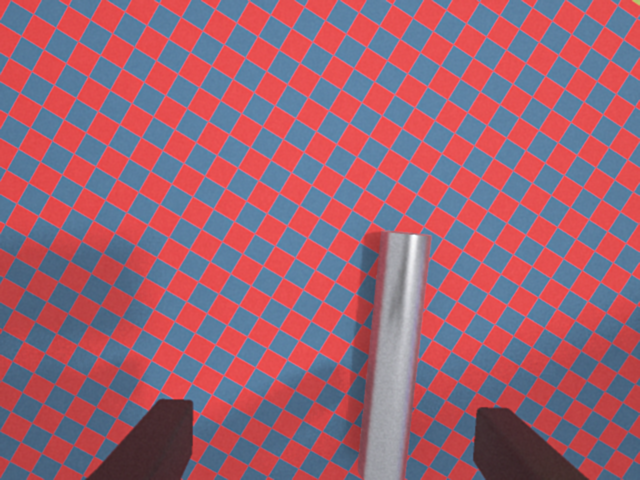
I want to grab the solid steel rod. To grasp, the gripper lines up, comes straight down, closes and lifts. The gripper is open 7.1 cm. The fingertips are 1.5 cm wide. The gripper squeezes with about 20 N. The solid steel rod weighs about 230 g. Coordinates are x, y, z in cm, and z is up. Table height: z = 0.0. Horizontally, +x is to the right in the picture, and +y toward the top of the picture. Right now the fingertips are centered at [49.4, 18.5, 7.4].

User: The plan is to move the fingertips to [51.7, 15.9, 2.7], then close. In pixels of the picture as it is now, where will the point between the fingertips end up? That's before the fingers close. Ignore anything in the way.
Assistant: [390, 432]

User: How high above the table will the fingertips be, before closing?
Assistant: 2.7 cm

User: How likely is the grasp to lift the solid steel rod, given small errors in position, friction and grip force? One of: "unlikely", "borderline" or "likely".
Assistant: unlikely
